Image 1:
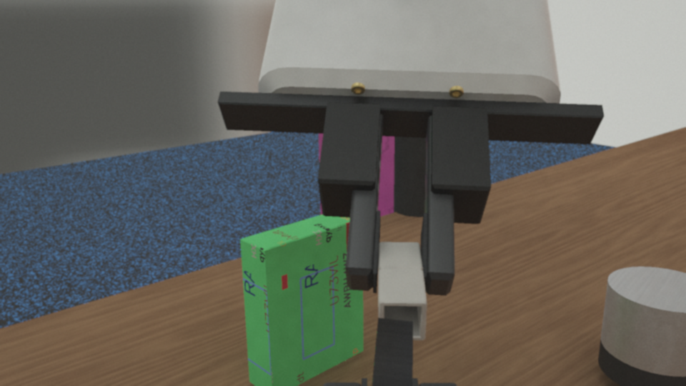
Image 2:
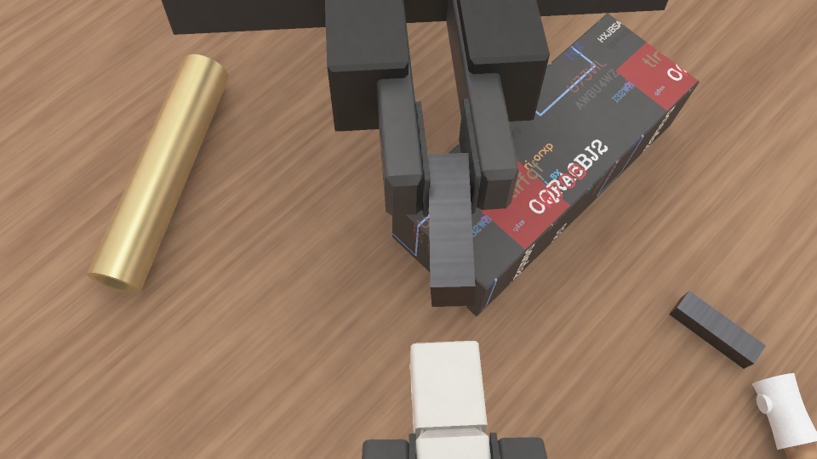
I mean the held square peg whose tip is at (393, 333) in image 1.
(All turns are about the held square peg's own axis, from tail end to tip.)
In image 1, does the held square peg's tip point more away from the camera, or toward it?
Away
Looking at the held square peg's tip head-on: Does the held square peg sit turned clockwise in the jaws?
No
